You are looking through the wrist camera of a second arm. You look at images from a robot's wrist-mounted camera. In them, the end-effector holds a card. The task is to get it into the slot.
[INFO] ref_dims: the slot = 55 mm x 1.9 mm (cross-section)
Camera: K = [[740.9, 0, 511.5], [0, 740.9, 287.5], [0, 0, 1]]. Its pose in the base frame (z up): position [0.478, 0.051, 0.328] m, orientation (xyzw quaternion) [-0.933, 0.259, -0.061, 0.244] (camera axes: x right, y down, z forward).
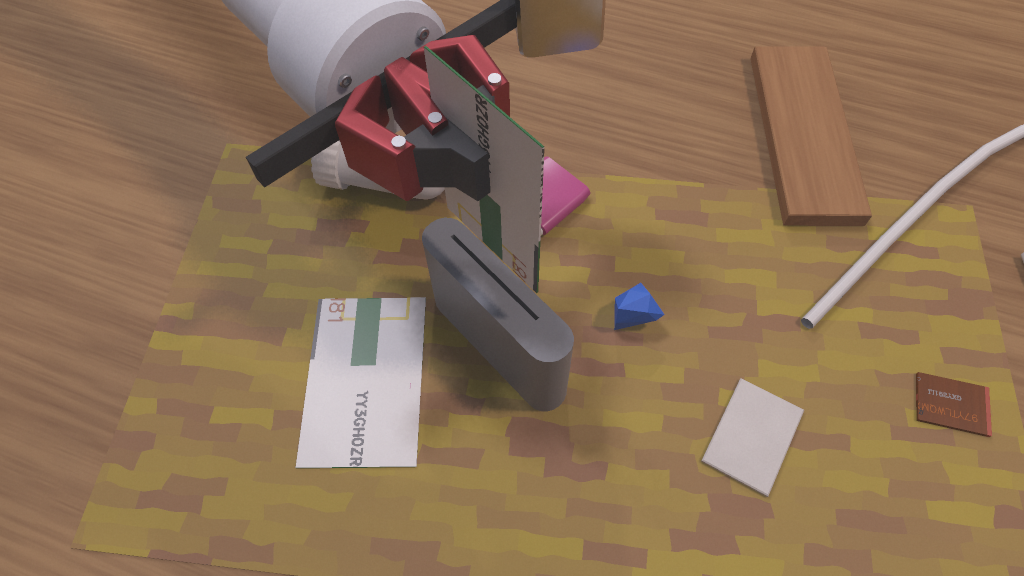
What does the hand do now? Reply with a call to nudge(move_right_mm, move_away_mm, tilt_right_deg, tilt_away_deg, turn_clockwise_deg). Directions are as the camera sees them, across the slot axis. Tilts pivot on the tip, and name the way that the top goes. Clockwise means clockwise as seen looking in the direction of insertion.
nudge(0.1, -0.1, 0, 0, 0)

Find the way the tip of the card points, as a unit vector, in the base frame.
[0.00, 0.00, -1.00]

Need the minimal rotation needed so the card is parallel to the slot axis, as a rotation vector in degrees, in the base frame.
[0, 0, 0]

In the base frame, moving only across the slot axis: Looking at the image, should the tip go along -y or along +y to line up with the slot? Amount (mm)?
0.1 mm -y

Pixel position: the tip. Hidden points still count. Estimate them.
[491, 248]

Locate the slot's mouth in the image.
[493, 275]

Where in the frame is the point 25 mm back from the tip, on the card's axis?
[489, 212]

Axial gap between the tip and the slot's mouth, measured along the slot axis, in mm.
21.4 mm

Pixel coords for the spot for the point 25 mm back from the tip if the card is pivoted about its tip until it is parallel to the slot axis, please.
[488, 212]

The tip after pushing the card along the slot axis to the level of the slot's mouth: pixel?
[493, 275]
